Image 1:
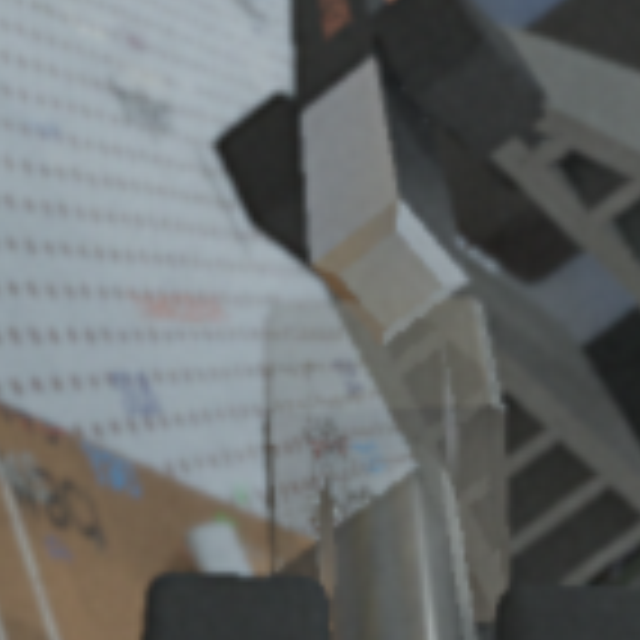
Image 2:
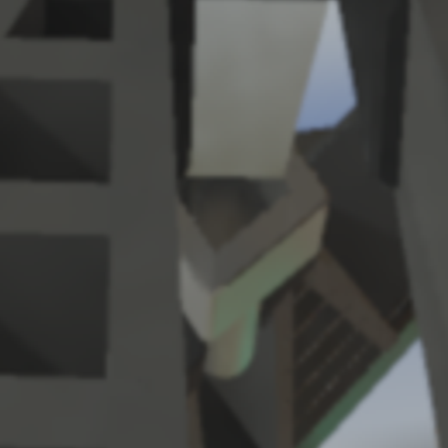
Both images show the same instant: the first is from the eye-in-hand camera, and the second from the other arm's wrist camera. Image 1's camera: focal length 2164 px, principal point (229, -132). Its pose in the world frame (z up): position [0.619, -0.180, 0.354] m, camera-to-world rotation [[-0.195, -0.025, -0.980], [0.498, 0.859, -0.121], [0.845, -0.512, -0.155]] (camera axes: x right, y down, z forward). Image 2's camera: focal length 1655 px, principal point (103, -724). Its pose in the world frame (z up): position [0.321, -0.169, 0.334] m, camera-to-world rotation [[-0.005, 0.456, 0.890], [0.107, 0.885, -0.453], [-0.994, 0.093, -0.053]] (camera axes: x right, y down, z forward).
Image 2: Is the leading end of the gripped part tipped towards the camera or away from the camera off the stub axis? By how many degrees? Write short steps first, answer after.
Leading end at (223, 177)
30 mm back along its center line: (215, 278)
If it were straight, that would be at (206, 270)
The difference has a component of 5.1 px towards the camera
At about 11.28 px/mm, that's 5.1 / 11.28 = 0.5 mm
Its back end leans asin(0.5 / 30) = 1° that way, so its leading end points away from the camera
Answer: away, 1°
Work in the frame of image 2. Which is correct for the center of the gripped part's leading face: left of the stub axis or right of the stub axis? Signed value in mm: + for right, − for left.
0.6
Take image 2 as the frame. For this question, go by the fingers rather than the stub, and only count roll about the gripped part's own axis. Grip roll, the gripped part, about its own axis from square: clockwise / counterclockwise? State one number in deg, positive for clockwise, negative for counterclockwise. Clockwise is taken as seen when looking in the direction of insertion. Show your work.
Across its leading end, its midline runs from (160, 227) to (284, 129)
Square in the fingers, that would run from (165, 233) to (279, 123)
So it's rolled about 5° counterclockwise
Answer: -5
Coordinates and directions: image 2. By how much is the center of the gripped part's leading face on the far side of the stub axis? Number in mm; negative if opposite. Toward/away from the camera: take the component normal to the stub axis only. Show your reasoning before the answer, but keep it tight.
Leading end at (223, 177), stub at (225, 123)
Gap along the axis ≈ 20.5 mm
Pushed straight on, it lands at (238, 95)
Its miss has a component of 30.2 px away from the camera
Scale that way ≈ 13.63 px/mm
Offset = 30.2 / 13.63 = 2.2 mm
Answer: 2.2
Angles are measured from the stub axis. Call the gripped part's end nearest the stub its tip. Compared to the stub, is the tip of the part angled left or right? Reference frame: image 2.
Left.
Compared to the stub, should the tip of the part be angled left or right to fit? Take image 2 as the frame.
Right.
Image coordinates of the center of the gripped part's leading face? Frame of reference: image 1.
(376, 398)
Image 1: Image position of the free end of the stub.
(390, 280)
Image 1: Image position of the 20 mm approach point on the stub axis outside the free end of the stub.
(409, 407)
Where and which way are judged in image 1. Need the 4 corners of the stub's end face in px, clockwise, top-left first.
(337, 275), (396, 229), (444, 285), (385, 330)
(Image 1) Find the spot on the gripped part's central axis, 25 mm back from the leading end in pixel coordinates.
(398, 635)
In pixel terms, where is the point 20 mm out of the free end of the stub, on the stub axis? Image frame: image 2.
(212, 201)
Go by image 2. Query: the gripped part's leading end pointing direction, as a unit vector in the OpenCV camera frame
[-0.02, -0.71, -0.70]
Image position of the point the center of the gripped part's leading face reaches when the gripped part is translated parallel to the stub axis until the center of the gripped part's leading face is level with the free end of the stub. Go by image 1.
(361, 268)
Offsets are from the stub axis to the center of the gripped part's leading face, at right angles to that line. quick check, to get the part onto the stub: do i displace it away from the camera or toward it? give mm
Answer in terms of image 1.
away from the camera, 1.2 mm
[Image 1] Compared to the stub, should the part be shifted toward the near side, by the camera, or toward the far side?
Toward the far side, 1.2 mm.
